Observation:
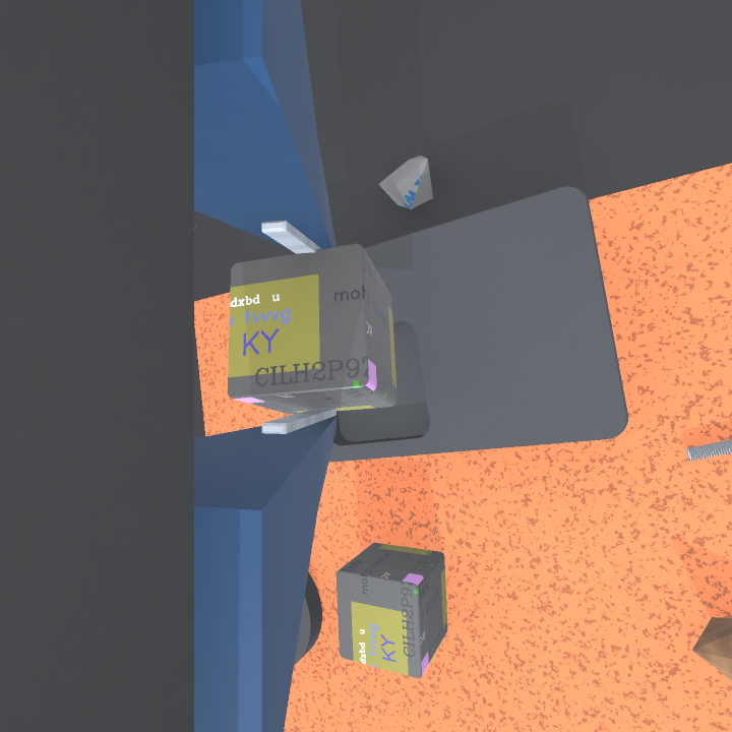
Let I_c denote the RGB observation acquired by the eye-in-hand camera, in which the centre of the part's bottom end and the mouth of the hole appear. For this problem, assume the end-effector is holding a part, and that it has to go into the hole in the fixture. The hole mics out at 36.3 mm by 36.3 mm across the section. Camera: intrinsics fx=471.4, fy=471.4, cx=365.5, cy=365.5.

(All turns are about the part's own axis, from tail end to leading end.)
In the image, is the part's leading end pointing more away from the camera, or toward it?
Away
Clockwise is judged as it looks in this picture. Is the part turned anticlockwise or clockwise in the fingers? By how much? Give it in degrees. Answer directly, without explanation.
6° anticlockwise
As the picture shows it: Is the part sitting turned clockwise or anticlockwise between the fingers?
Anticlockwise
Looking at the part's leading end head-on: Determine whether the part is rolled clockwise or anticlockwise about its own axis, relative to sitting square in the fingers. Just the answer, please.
Clockwise
